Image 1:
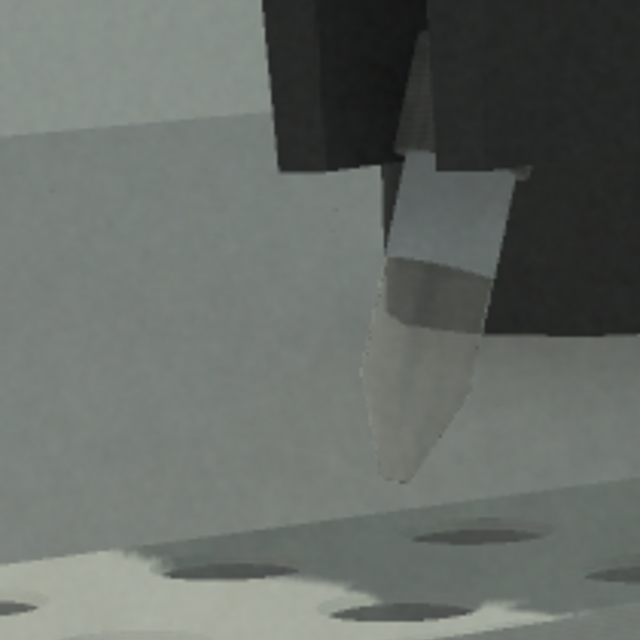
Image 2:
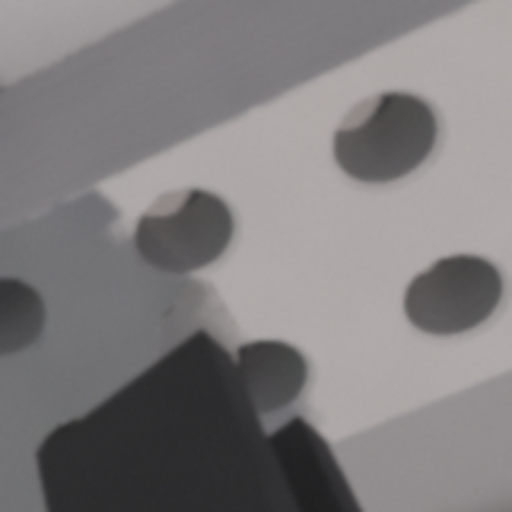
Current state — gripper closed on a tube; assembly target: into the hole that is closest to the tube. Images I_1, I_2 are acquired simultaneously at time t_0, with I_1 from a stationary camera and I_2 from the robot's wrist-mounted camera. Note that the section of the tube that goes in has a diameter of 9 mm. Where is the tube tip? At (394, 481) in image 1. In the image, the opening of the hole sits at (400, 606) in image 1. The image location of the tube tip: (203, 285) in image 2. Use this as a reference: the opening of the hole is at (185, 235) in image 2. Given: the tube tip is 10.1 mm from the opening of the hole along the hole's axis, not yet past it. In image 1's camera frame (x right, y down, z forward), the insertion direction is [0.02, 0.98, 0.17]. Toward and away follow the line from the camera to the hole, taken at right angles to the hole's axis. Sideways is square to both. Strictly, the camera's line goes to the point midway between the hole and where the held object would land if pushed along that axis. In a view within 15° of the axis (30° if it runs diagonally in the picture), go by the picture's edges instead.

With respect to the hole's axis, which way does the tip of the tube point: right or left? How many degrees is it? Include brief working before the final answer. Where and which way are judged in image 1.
Tip at (394, 481)
20 mm back along its center line: (445, 239)
If it were straight, that would be at (387, 234)
The difference has a component of 58.0 px right
At about 12.37 px/mm, that's 58.0 / 12.37 = 4.7 mm
Its rear end leans asin(4.7 / 20) = 14° that way, so its tip points left
Answer: Left, 14 degrees
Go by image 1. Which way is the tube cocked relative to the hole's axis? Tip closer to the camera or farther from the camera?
Closer
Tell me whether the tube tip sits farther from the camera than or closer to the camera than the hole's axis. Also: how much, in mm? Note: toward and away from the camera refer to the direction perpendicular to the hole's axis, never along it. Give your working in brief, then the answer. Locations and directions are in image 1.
Image 1: tip at (394, 481), hole at (400, 606)
Image 2: tip at (203, 285), hole at (185, 235)
Let g be the gap along the axis, d the offset away from image 1's camera, and s the offset to the right in image 1
s ≈ -0.2 mm
In image 1 it looks 10.1 mm out along the axis: 0.98 g + 0.18 d = 10.1
In image 2 it looks 6.3 mm out along the axis: 0.53 g + 0.73 d - 0.42 s = 6.3
Solving: g = 10.1 mm, d = 1.2 mm
Answer: Farther, 1.2 mm
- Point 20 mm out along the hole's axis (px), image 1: (393, 361)
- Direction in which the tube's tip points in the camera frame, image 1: [-0.21, 0.98, -0.05]
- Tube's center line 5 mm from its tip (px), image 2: (200, 312)
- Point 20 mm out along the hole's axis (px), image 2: (222, 321)
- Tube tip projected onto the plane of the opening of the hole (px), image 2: (185, 243)
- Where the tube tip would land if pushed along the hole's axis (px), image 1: (397, 604)
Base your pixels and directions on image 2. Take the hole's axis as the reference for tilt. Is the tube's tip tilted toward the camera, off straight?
Yes.
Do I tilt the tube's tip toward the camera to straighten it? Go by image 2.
No.
